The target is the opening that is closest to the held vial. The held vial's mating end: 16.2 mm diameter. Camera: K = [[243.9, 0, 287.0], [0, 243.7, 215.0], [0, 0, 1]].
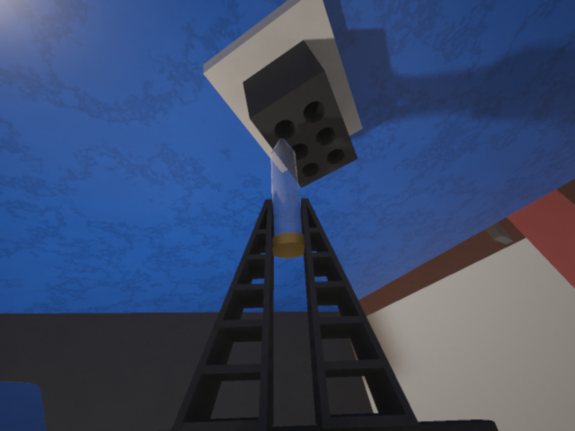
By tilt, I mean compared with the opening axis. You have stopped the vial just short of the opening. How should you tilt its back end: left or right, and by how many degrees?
Right, 9°

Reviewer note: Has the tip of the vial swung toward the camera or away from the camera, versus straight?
The tip has swung 3° toward the camera.

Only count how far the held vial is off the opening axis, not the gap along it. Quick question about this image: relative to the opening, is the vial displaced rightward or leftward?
It's displaced leftward.

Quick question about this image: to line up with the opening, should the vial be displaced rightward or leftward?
It should be displaced rightward.

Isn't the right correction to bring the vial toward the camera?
No

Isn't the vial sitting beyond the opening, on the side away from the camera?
No

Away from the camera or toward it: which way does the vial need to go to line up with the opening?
away
